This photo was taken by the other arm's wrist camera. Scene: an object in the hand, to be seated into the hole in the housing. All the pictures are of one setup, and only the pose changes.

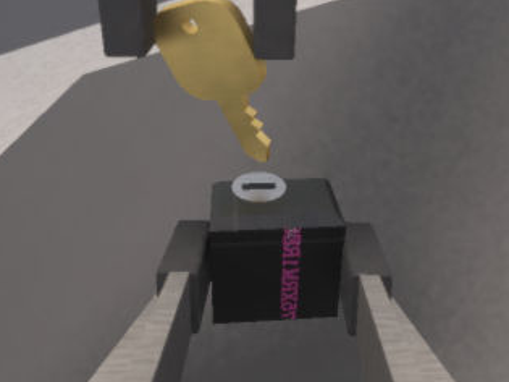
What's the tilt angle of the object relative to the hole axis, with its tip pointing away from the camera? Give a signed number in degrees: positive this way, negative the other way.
6
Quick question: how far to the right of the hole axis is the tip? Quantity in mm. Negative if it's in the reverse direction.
1
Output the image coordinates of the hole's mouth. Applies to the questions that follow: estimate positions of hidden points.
(258, 186)
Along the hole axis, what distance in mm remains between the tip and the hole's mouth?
6 mm

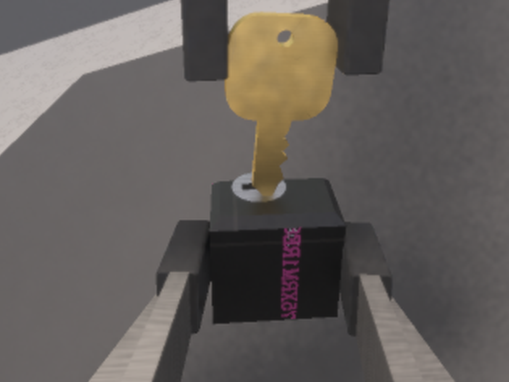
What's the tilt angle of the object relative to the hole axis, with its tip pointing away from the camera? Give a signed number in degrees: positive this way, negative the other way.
-1
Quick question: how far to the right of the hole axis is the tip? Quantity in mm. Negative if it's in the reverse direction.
2
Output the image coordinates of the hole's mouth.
(258, 186)
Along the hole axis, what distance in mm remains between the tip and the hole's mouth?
0 mm

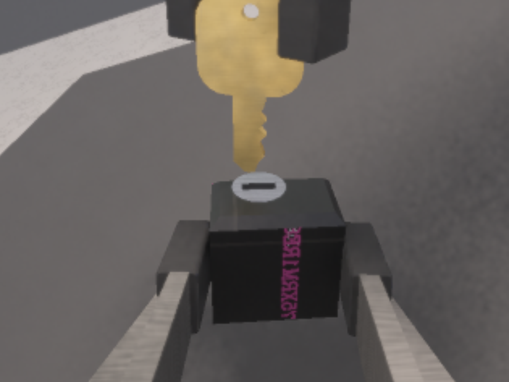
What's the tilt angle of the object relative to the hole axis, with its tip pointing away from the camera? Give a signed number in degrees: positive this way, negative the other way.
0
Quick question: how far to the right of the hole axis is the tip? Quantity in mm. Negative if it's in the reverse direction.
-2
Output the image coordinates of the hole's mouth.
(258, 186)
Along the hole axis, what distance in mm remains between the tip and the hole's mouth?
5 mm

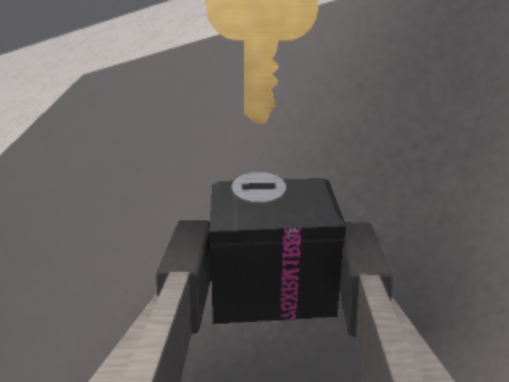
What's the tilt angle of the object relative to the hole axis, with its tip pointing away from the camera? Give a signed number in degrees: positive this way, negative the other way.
0
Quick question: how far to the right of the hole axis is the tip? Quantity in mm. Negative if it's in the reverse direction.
0
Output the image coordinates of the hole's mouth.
(258, 186)
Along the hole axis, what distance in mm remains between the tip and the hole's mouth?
19 mm
